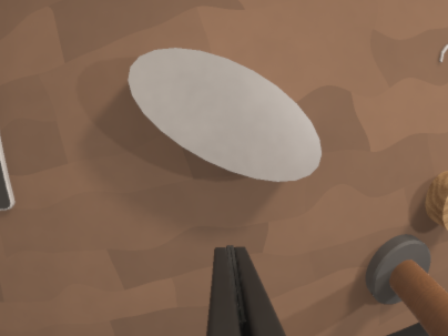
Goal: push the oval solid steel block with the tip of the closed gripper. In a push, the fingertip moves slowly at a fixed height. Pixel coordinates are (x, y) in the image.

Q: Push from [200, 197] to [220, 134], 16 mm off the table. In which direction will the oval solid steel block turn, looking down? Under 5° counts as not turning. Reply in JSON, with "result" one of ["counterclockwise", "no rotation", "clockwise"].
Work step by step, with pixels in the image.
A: In the image, it goes mostly up.
The center of mass is at [227, 114].
The push's line passes through the center of mass.
Pushing up, through the center of mass, slides it with almost no turn.
Answer: {"result": "no rotation"}
